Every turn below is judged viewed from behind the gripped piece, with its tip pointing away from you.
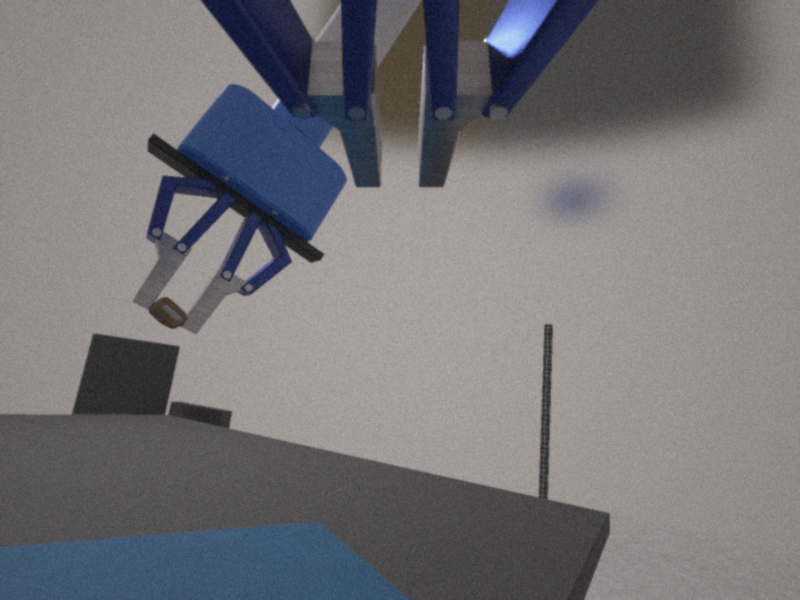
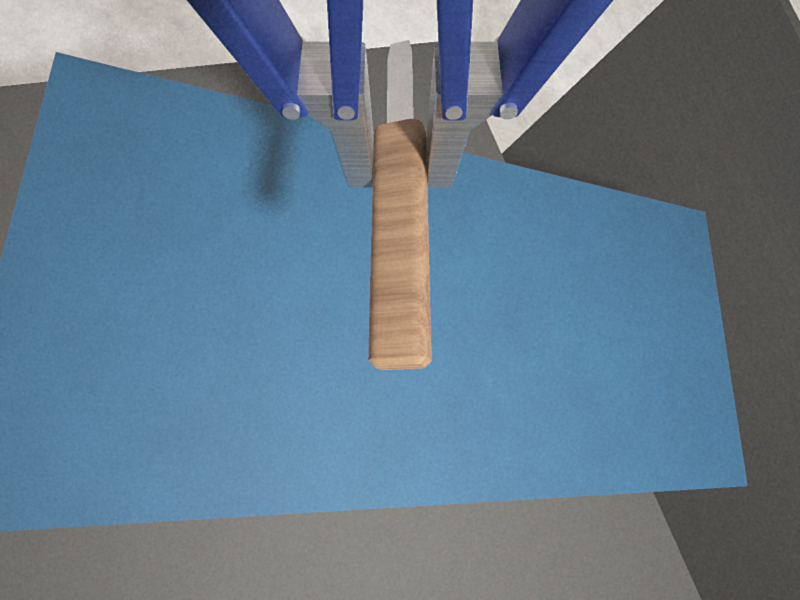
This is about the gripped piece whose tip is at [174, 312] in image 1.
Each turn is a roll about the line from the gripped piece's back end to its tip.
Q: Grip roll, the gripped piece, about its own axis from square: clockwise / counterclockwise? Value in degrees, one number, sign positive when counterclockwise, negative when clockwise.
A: 15
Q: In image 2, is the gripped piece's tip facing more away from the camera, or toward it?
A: Away
